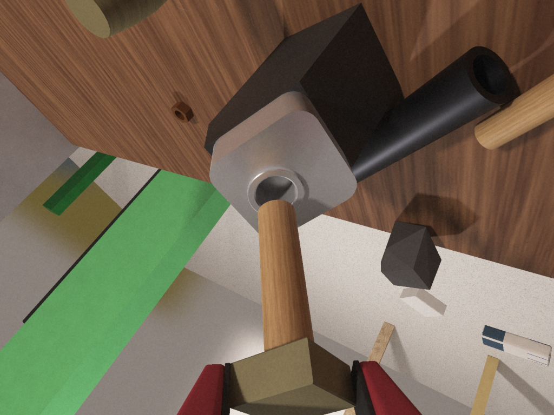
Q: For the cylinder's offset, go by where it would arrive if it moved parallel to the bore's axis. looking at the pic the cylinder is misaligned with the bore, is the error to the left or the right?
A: to the left
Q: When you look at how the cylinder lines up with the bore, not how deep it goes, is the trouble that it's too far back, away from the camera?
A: Yes
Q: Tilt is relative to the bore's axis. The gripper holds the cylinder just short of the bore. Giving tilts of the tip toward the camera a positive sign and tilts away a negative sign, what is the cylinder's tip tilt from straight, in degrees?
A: +10°
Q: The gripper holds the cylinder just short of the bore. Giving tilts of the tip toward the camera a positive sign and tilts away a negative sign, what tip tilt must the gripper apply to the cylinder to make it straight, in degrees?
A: -10°
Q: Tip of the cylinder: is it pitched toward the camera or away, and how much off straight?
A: Toward, 10°
